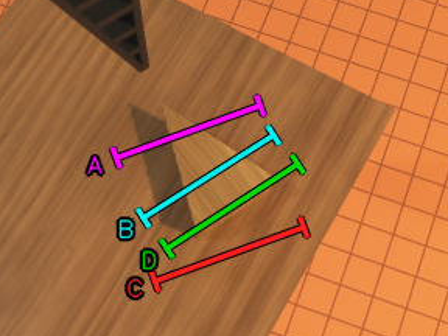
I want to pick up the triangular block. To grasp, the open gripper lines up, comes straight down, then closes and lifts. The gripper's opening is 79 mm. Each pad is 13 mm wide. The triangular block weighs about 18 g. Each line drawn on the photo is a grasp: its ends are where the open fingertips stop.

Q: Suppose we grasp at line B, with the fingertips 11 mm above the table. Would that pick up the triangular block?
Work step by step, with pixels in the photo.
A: Open fingertips: (143, 217) and (273, 135)
Way in: clear.
The fingers overlap it by 10 mm from their tips.
Width at the pads: 35 mm
Once gripped, the pads press on it about 20° from head-on.
Weight: about 18 g
Center of mass: (209, 175), 0 mm horizontally from the middle of where it's gripped
The pads can hold that.
Answer: Yes.
